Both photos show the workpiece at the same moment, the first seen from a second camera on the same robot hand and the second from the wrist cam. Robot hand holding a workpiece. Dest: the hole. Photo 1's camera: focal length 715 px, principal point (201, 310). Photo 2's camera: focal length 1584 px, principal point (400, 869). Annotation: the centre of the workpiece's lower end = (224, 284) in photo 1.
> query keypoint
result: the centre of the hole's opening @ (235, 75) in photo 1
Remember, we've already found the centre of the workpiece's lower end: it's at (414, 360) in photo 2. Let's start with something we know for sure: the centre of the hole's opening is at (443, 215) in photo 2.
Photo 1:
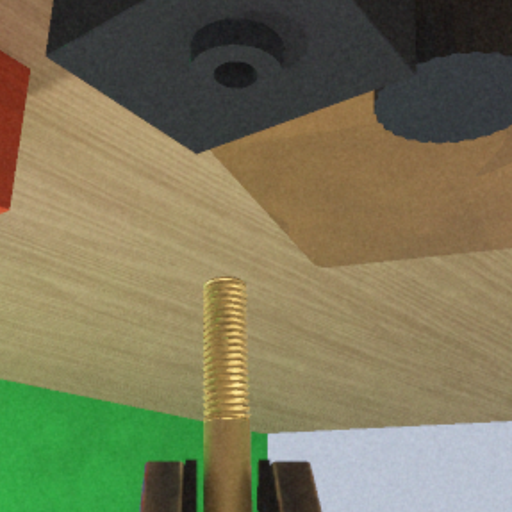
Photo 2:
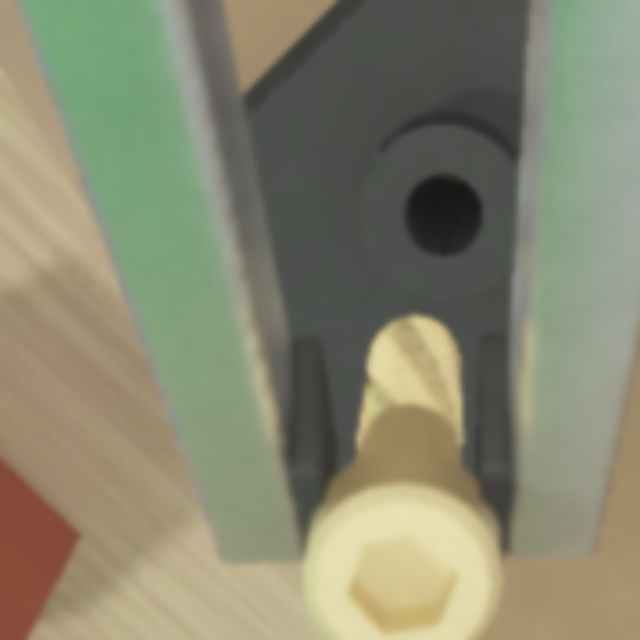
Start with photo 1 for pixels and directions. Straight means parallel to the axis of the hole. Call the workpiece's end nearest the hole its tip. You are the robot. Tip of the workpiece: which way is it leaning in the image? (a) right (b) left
b
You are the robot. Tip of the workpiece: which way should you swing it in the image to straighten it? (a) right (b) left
a
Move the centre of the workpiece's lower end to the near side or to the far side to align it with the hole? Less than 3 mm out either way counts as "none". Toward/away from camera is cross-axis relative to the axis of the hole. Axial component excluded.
none
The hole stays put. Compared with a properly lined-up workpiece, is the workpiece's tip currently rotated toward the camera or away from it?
The tip is rotated 5° away from the camera.
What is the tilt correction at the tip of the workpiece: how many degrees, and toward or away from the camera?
5° toward the camera
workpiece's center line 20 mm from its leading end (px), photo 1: (225, 371)
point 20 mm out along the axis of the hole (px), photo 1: (231, 147)
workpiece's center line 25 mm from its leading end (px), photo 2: (410, 433)
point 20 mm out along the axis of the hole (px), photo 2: (434, 262)
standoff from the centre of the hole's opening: 54.6 mm
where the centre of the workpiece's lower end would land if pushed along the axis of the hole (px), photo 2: (443, 213)
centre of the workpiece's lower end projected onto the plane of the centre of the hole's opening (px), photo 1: (235, 74)
